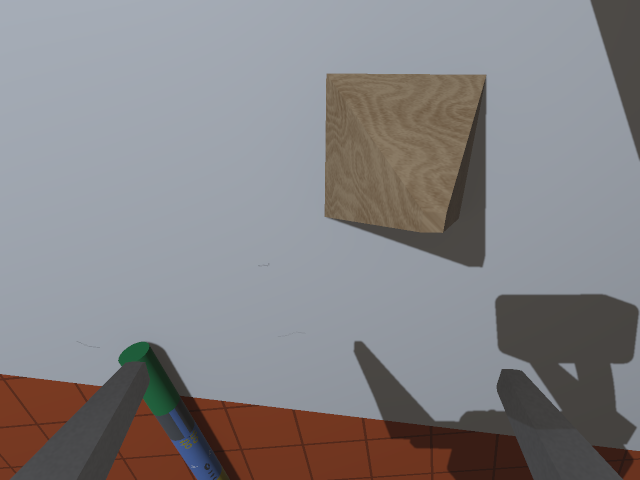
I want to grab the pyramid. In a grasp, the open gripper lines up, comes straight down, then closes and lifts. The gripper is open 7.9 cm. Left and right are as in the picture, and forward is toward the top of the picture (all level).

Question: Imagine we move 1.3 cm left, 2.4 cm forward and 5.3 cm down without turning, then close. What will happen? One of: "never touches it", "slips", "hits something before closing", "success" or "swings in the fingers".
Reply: hits something before closing

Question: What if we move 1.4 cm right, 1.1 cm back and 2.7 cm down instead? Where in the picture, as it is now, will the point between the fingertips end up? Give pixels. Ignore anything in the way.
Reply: [372, 330]

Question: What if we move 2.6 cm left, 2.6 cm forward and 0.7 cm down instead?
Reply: [200, 257]
